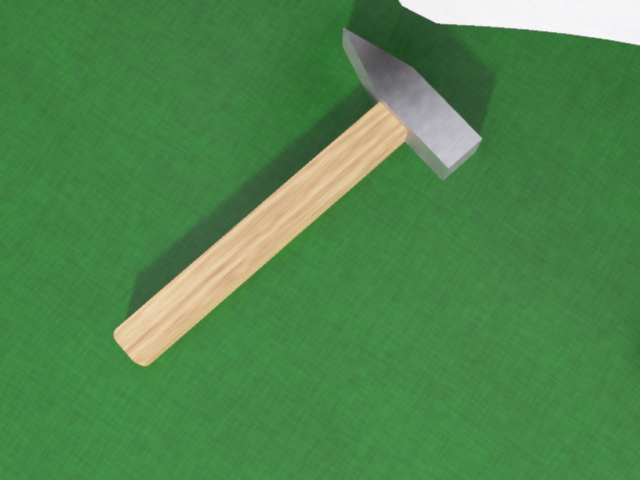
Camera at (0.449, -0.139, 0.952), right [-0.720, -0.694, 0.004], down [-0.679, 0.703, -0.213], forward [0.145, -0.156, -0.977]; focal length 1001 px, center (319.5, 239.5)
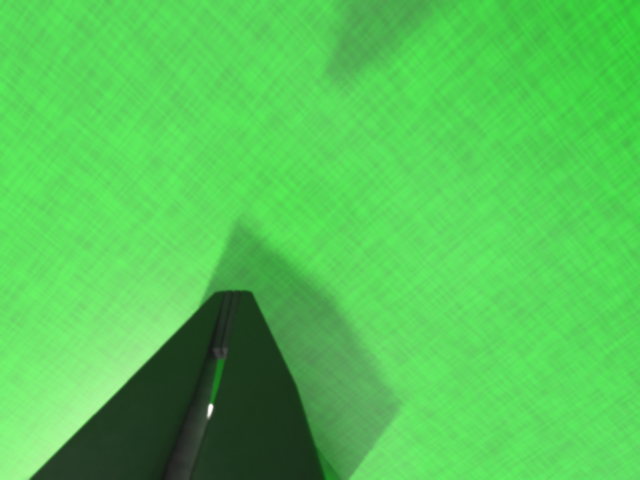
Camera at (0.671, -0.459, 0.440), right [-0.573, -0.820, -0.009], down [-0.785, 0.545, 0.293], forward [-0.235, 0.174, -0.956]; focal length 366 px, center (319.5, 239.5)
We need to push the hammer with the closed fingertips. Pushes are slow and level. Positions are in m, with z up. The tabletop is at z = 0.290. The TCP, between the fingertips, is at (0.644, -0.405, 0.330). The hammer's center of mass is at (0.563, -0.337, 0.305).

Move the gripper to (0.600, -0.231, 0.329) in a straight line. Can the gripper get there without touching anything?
Yes.
